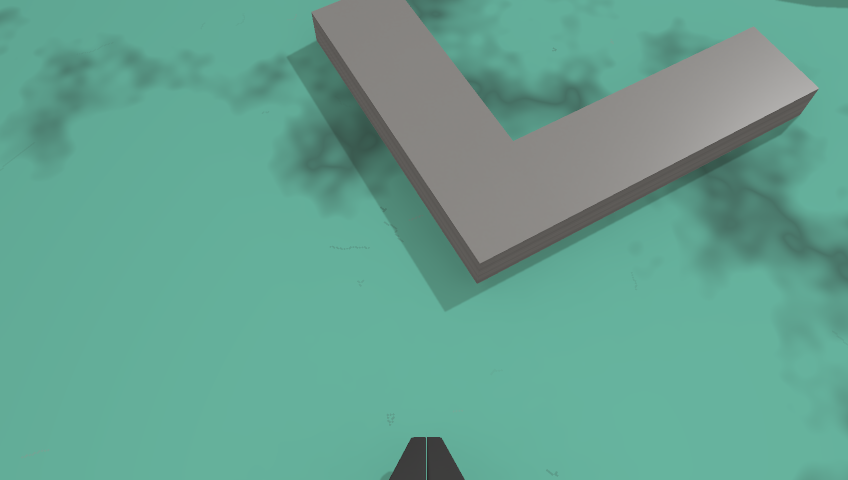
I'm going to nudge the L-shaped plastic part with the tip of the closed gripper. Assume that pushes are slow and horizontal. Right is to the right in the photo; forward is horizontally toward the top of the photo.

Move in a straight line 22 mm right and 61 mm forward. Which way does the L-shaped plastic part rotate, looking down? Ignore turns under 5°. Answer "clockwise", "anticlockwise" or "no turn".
no turn
